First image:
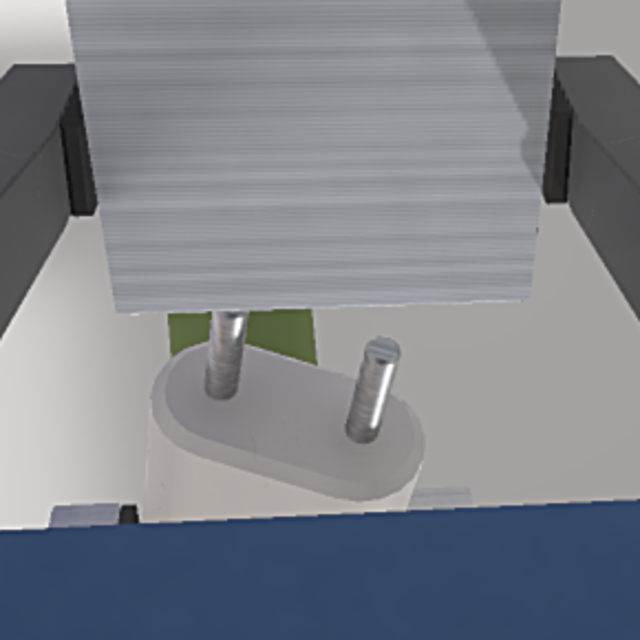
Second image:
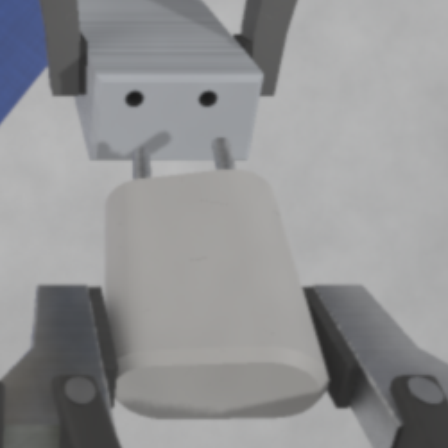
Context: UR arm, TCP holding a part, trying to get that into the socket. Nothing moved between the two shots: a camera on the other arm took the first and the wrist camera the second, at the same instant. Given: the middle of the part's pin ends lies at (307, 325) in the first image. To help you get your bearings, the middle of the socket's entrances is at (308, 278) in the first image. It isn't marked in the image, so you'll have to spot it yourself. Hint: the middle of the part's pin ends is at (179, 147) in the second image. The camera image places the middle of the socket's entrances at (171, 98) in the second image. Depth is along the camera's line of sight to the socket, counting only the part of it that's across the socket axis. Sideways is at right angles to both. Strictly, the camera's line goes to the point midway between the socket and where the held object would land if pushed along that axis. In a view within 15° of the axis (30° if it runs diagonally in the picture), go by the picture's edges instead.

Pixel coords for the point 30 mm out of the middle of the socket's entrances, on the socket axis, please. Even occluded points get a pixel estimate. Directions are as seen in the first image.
(315, 462)
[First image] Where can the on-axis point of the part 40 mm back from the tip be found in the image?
(272, 503)
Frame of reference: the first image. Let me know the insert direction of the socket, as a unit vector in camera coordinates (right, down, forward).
[0.04, -0.79, -0.61]
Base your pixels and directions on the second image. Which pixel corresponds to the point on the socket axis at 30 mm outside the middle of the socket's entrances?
(206, 166)
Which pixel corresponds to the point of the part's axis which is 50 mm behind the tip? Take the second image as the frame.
(204, 331)
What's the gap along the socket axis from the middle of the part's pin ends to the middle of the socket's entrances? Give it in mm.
12.8 mm
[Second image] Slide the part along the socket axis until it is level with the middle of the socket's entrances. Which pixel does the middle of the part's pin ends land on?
(167, 120)
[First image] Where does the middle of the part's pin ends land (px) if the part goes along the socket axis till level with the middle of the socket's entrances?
(304, 241)
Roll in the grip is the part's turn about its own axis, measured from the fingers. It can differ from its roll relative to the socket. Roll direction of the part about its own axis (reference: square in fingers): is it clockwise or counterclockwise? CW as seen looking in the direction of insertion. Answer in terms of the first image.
Counterclockwise
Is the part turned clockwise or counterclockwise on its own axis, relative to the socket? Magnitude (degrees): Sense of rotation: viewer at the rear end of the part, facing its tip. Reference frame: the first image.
Counterclockwise, 17°
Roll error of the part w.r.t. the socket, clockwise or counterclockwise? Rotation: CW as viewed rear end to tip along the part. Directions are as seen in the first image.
Counterclockwise
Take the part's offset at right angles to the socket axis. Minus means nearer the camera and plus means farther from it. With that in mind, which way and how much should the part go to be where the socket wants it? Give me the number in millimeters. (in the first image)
-6.5 mm
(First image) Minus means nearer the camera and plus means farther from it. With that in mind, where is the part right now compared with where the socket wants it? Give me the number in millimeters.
+6.5 mm
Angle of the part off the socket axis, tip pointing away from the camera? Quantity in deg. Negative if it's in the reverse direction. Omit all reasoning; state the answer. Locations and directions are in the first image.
-9
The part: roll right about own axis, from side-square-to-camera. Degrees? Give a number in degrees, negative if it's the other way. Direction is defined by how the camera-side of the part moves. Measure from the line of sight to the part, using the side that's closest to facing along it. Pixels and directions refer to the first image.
-8
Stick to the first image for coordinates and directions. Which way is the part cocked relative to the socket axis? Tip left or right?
Right
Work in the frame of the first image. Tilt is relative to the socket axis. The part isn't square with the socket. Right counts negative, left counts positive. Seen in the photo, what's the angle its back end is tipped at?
9°
